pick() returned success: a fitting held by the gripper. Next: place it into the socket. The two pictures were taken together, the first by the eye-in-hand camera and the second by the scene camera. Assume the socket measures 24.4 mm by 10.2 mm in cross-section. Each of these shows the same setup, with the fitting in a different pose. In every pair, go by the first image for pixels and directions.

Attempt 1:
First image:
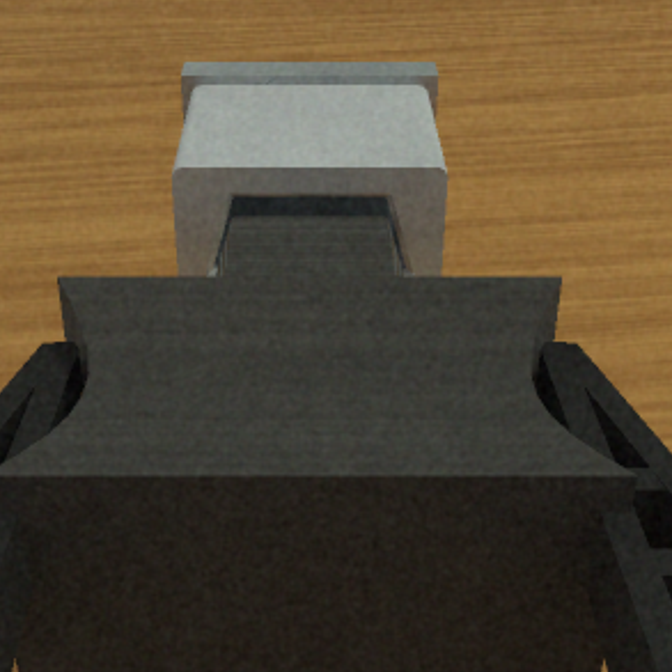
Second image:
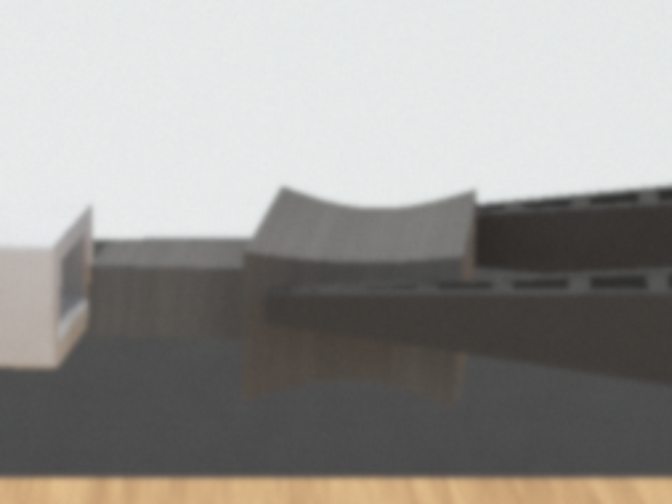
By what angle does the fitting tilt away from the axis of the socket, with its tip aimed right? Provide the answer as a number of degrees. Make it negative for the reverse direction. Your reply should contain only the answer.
0
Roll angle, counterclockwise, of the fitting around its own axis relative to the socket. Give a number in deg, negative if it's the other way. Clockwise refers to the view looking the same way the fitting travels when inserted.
0
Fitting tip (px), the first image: (309, 251)

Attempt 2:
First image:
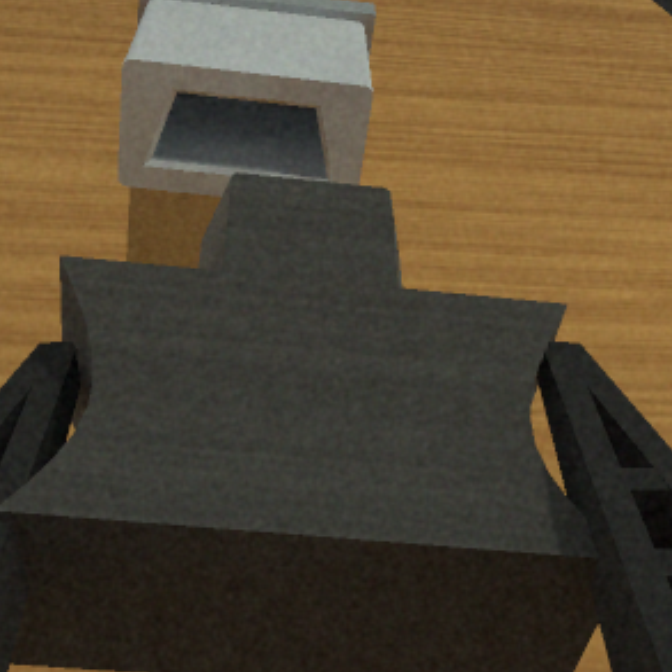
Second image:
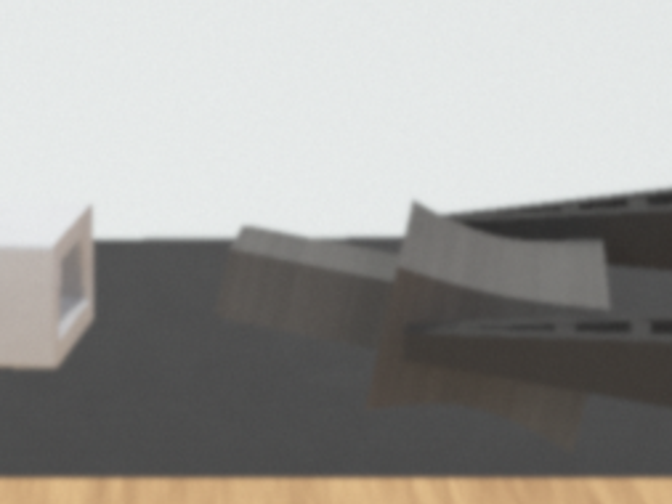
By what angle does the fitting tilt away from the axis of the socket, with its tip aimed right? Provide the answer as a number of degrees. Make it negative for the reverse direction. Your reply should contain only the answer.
-1
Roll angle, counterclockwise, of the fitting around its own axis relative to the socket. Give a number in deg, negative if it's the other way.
0
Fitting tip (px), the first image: (306, 212)

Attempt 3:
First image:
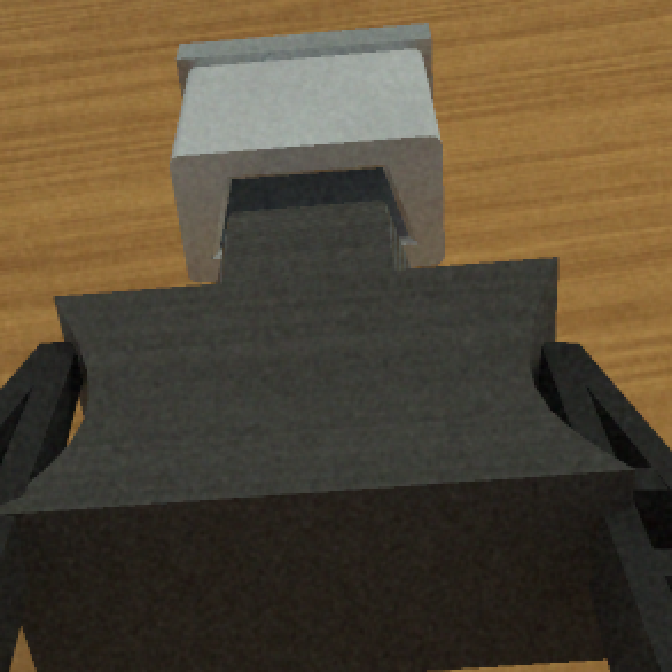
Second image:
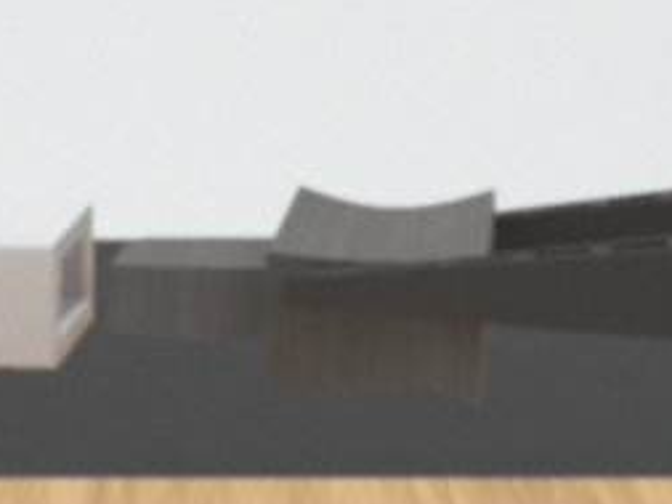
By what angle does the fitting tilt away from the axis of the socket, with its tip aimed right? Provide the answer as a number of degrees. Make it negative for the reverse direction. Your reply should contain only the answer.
0
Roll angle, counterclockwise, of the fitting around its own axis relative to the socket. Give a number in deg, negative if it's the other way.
0
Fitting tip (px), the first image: (310, 240)

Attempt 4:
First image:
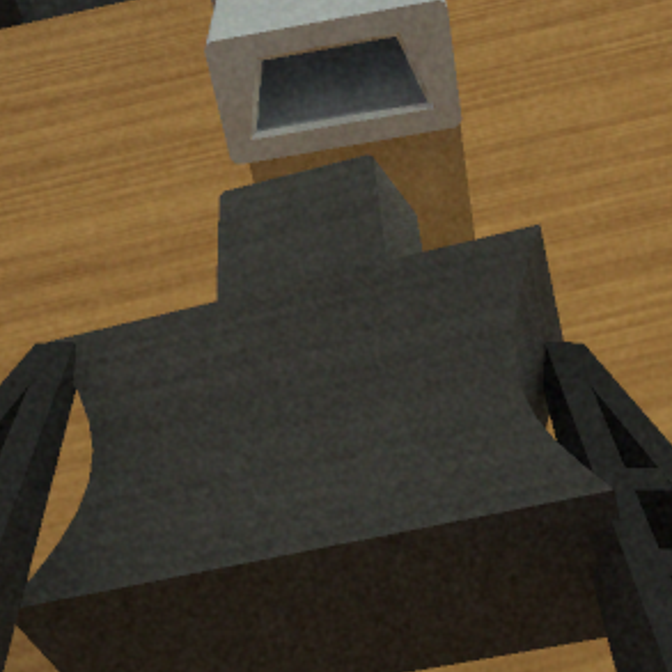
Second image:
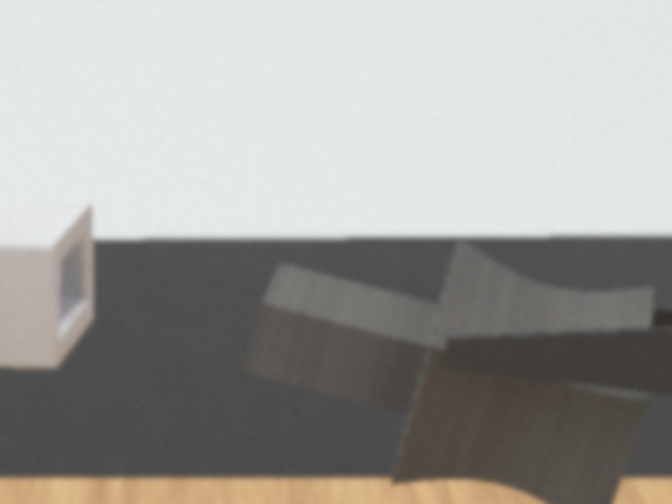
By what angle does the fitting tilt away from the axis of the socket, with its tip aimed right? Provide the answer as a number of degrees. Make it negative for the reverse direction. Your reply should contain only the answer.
-2
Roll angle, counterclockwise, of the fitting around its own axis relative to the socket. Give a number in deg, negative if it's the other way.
6
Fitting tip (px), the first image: (307, 202)

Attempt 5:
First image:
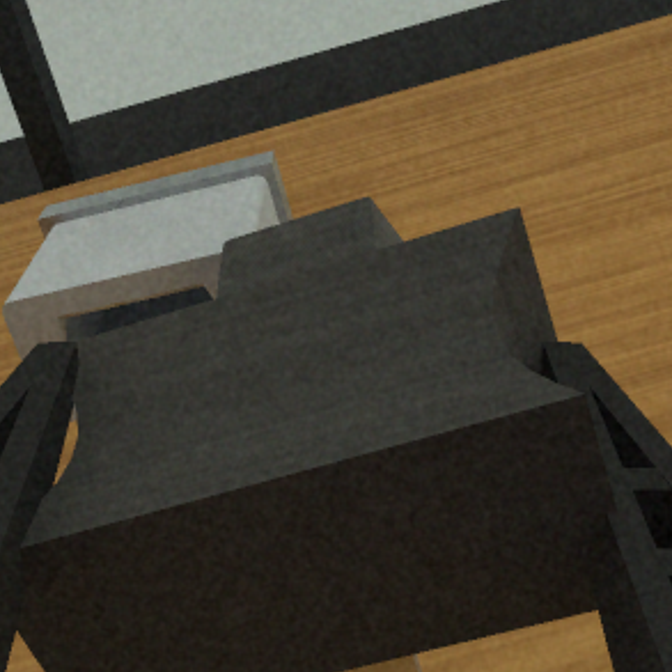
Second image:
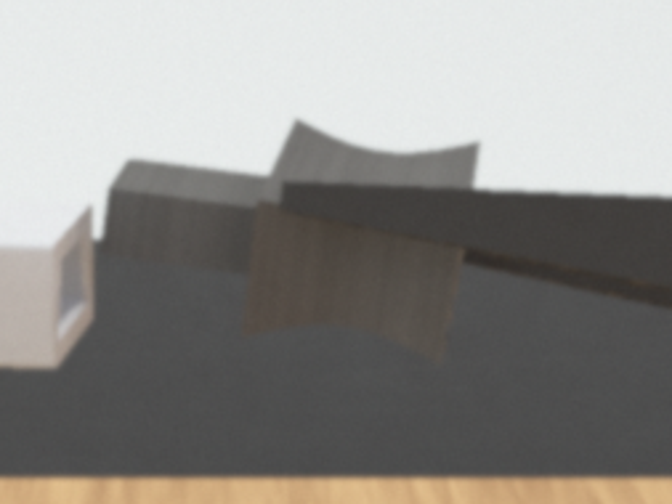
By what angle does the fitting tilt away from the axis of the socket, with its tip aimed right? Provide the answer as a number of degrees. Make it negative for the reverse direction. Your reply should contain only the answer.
-3
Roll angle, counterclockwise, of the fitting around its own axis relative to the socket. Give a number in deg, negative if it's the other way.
5
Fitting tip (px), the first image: (310, 251)
